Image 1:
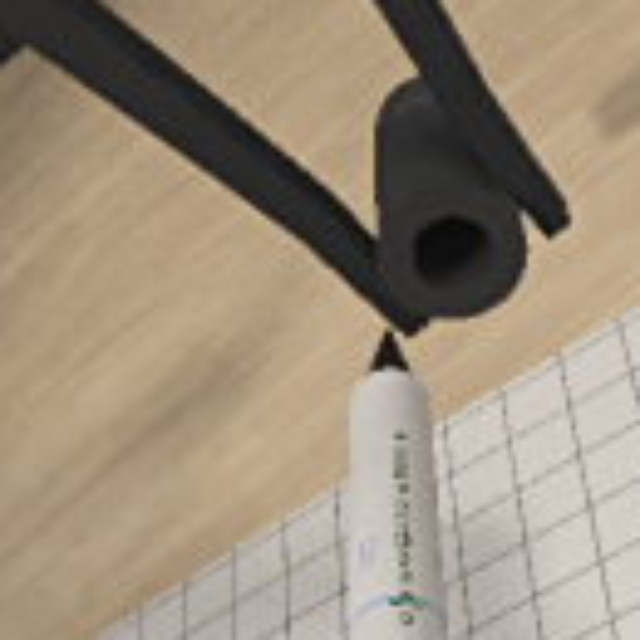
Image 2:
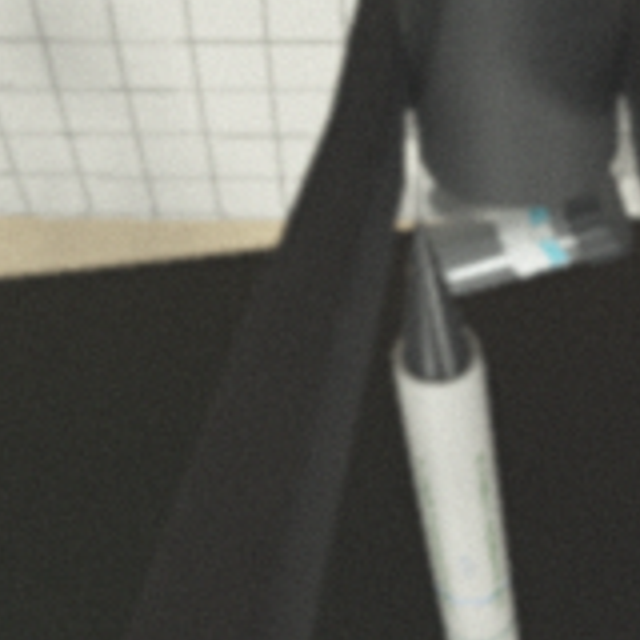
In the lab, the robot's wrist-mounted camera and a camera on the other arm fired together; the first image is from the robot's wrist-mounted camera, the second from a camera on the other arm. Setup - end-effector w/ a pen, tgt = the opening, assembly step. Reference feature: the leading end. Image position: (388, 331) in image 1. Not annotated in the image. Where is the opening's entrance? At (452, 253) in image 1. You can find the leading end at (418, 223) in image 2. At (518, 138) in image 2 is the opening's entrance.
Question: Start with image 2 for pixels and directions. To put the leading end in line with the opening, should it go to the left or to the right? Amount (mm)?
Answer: 11.6 mm right

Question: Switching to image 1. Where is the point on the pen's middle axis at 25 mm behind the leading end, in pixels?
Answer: (390, 414)

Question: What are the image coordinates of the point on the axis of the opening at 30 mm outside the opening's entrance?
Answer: (462, 343)

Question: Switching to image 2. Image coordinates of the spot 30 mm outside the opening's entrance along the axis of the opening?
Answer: (531, 325)

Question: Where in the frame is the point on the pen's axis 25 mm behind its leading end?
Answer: (438, 367)

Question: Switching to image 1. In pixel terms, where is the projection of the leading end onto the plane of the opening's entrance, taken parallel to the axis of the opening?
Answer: (387, 297)

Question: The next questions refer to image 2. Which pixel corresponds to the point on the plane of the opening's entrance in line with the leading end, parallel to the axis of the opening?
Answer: (408, 146)

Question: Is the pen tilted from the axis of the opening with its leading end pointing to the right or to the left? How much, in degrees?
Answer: 0°

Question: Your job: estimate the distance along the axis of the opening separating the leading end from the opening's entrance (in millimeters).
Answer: 11.4
